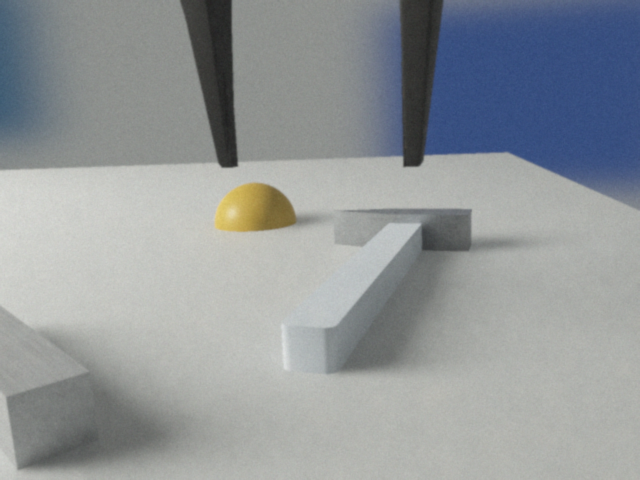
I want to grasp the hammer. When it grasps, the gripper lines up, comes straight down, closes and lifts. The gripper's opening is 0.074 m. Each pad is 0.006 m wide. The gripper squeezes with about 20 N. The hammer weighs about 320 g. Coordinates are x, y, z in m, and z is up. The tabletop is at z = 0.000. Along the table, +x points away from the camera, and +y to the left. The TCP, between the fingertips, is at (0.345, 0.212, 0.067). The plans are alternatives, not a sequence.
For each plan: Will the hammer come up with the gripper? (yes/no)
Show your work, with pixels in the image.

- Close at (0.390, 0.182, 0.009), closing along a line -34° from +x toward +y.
Open fingertips: (342, 294) and (415, 257)
Their height above the table: 0.009 m
Way in: a finger hits the hammer at (336, 276).
Answer: no

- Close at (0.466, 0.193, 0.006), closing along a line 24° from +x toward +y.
Open fingertips: (326, 236) and (382, 258)
Their height above the table: 0.006 m
Way in: a finger hits the hammer at (377, 241).
Answer: no
